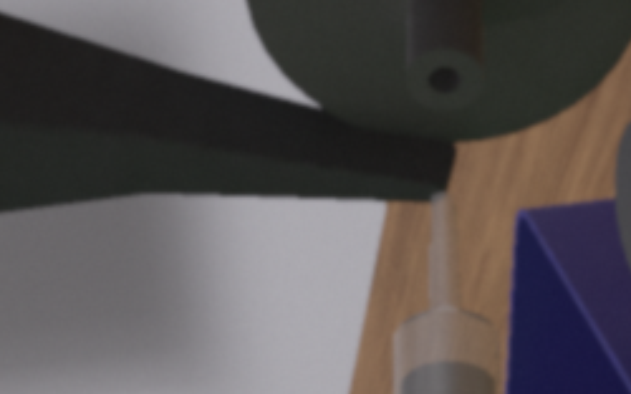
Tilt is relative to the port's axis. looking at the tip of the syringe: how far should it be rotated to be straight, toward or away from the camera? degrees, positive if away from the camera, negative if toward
+9°
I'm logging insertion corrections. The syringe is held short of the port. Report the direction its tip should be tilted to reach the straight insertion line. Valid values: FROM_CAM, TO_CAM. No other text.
FROM_CAM
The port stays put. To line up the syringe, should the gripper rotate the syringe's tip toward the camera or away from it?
Rotate the tip 9° away from the camera.
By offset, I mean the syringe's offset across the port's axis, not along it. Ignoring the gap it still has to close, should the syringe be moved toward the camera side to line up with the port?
No
